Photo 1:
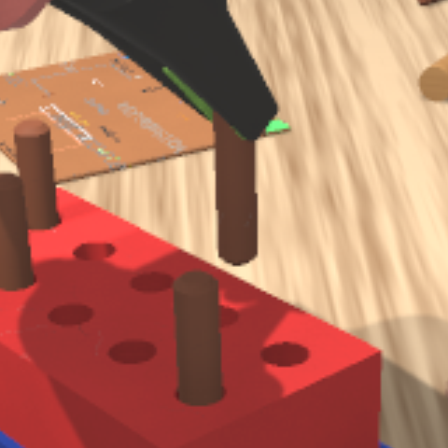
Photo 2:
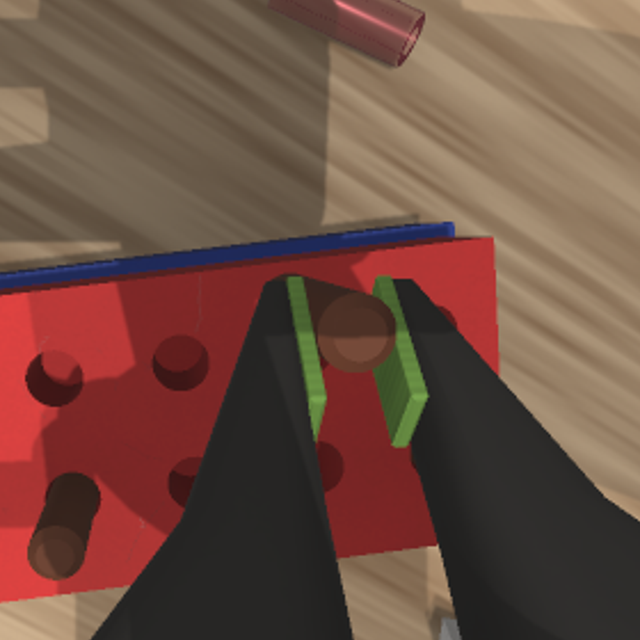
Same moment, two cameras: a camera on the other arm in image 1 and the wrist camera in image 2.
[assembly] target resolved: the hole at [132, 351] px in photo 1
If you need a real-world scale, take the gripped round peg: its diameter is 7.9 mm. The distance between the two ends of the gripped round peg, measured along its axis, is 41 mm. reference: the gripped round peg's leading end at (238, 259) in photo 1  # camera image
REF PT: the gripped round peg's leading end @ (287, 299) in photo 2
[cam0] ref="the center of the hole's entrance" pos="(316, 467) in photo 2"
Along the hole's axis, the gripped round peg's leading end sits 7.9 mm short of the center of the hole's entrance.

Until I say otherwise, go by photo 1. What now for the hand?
Shift the gripped round peg 21.2 mm left and 20.6 mm closer to the camera. Then guide it straight in.
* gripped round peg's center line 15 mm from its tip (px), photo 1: (236, 188)
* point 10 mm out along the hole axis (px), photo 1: (129, 304)
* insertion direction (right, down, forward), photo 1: [0.05, 0.83, 0.55]
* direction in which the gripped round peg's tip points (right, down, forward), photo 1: [0.05, 0.83, 0.55]
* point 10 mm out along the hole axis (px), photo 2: (330, 487)
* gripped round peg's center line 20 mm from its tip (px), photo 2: (315, 312)
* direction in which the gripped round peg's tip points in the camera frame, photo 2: [-0.05, -0.18, 0.98]
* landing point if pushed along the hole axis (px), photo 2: (279, 294)
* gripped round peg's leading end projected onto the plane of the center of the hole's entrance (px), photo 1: (239, 295)
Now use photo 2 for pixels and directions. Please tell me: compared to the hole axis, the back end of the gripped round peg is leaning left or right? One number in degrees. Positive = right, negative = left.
0
